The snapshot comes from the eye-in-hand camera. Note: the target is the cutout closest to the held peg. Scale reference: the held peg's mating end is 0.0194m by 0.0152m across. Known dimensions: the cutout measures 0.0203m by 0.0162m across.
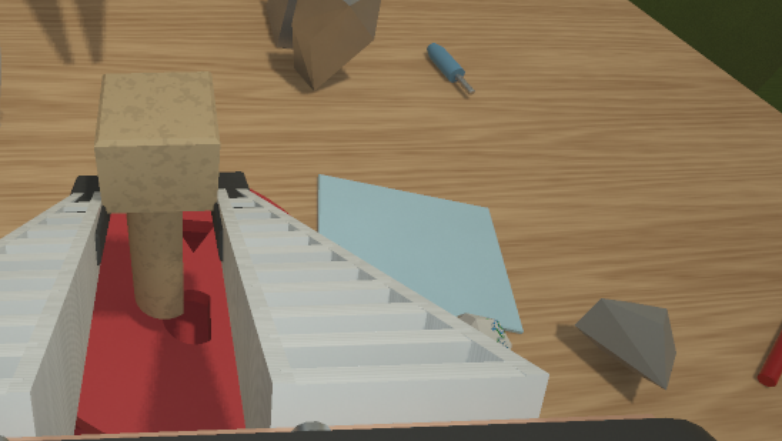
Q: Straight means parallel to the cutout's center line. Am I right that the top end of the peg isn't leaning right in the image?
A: Yes
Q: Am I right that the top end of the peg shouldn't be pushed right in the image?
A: No
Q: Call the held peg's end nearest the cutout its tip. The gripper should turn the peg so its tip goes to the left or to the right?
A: So the tip goes to the left.
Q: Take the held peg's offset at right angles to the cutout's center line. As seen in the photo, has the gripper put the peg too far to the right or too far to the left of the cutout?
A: It has put it too far to the left.
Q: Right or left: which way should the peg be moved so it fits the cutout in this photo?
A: right
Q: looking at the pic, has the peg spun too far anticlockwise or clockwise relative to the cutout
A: anticlockwise
